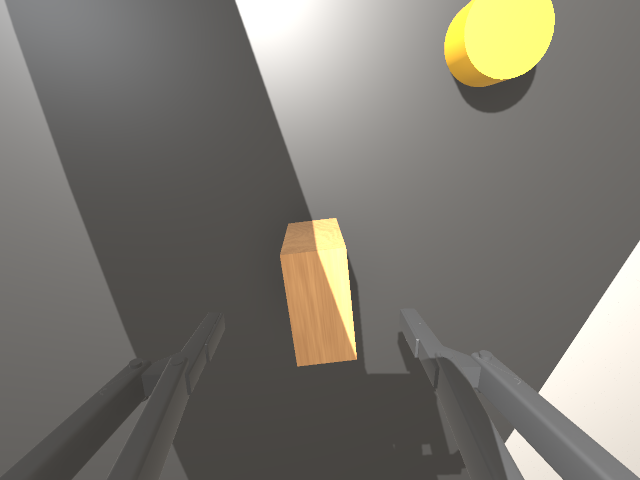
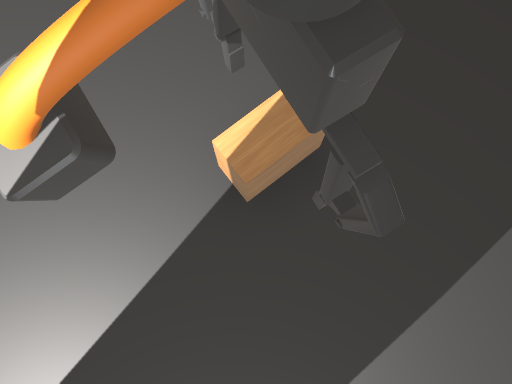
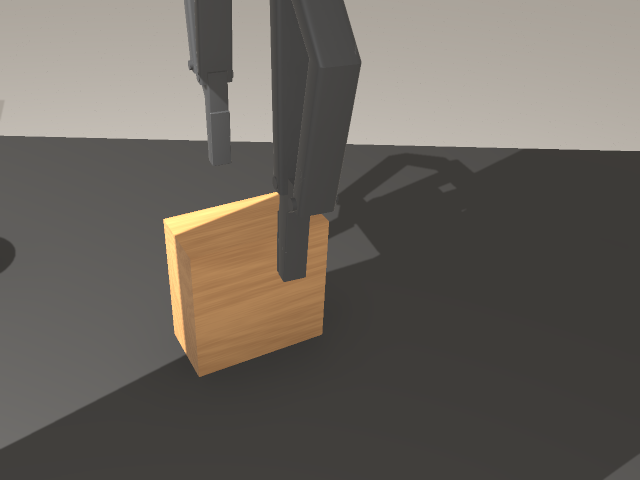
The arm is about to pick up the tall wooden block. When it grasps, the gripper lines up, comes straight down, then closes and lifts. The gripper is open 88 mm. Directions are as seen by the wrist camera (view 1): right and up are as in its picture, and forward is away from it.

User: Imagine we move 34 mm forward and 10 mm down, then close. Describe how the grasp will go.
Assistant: It's held firmly, and lifts cleanly.
